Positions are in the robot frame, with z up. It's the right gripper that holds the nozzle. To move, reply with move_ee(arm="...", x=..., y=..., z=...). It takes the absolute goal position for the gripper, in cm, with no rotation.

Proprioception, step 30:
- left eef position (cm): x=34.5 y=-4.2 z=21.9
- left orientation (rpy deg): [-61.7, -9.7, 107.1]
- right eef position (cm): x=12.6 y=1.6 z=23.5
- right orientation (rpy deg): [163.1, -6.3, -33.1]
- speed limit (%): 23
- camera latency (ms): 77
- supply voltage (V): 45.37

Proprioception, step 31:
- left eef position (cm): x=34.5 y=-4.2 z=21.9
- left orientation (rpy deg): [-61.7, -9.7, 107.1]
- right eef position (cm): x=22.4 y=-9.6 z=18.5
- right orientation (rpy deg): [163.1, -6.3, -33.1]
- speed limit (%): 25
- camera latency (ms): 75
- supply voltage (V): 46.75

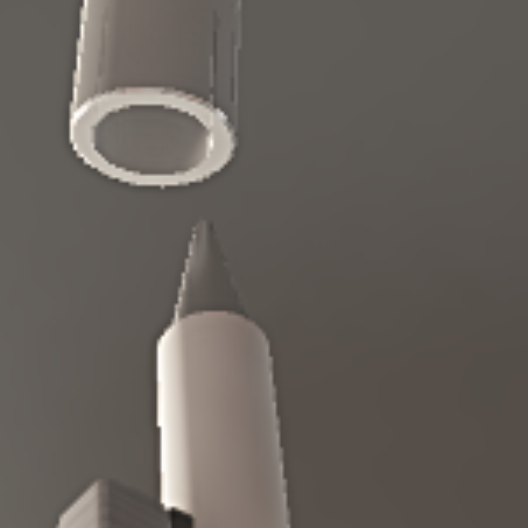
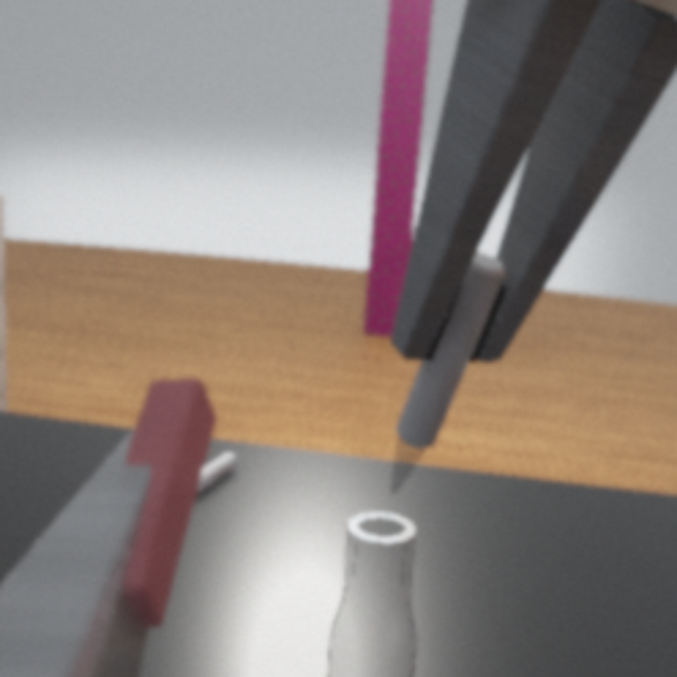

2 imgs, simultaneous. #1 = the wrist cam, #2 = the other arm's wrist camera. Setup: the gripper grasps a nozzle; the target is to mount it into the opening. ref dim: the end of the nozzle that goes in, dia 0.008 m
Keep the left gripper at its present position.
move_ee(arm="left", x=34.5, y=-4.2, z=21.9)

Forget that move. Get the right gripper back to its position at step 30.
move_ee(arm="right", x=12.6, y=1.6, z=23.5)
